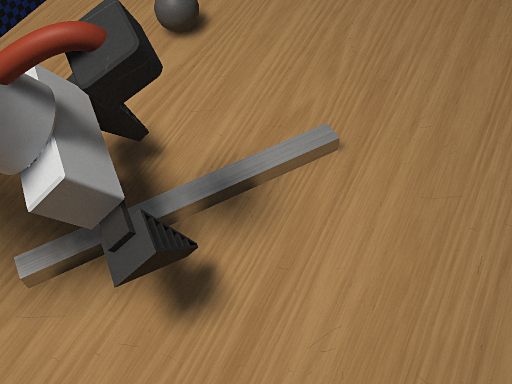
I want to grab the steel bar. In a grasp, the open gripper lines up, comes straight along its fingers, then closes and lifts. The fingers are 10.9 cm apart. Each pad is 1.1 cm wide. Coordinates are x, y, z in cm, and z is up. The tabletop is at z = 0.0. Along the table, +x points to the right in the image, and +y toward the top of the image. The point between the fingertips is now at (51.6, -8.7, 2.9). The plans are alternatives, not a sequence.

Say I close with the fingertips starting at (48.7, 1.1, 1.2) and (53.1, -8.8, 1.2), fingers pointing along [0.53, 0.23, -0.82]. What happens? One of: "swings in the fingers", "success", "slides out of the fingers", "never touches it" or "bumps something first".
bumps something first

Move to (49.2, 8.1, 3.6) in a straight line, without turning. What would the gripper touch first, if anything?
Nothing

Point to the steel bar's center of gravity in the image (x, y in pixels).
(189, 199)
